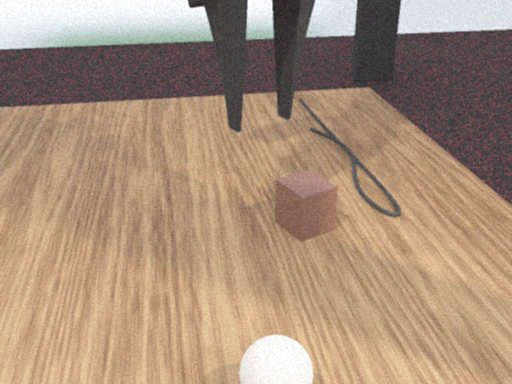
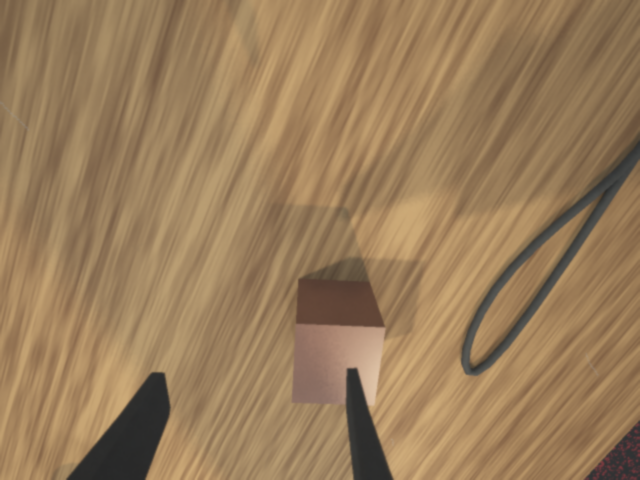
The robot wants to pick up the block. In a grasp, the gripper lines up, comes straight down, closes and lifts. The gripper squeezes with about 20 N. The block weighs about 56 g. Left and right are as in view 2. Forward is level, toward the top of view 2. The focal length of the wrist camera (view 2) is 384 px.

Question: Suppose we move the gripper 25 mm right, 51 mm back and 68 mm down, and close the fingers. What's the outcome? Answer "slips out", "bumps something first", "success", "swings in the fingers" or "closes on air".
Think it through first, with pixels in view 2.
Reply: Open fingertips: (281, 375) and (381, 373)
Their height above the table: 25 mm
Way in: clear.
The fingers overlap it by 18 mm from their tips.
Width at the pads: 37 mm
Once gripped, the pads press on it head-on.
Weight: about 56 g
Center of mass: (333, 337), 18 mm horizontally from the middle of where it's gripped
The pads can hold that.
Answer: success

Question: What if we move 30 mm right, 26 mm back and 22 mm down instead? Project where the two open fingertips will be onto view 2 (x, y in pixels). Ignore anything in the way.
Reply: (288, 405) and (425, 401)

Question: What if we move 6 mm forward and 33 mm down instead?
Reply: (198, 309) and (337, 306)

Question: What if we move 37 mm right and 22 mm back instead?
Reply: (306, 448) and (469, 444)

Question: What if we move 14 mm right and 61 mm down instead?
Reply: (250, 286) and (364, 284)

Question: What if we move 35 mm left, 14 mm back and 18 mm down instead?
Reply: (84, 388) and (233, 384)

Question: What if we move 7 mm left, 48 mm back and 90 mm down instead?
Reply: (225, 344) and (316, 342)

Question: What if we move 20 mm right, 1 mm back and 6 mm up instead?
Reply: (240, 406) and (425, 402)
